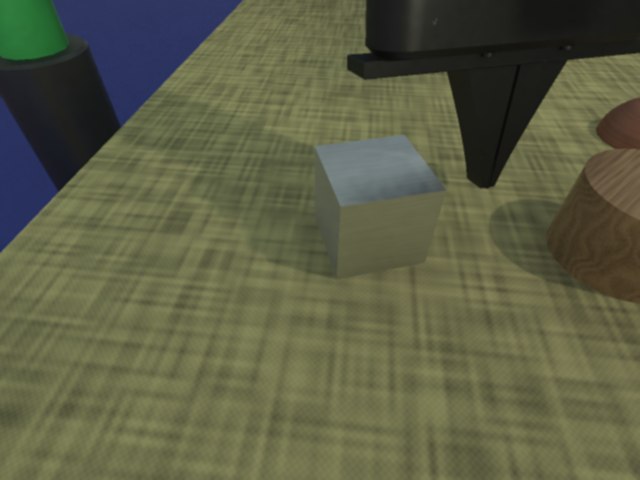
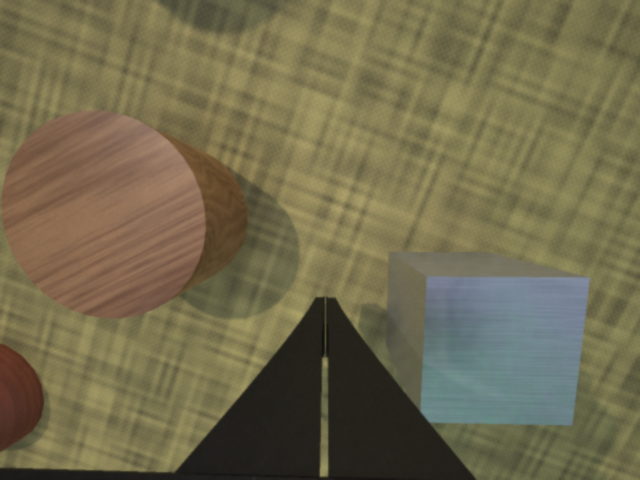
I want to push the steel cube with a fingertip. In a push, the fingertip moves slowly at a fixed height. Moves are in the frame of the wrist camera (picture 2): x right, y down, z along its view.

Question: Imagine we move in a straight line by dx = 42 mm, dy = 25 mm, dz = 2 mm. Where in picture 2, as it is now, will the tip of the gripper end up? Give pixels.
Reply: (439, 378)

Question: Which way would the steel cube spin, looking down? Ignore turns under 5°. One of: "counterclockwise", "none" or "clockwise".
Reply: counterclockwise
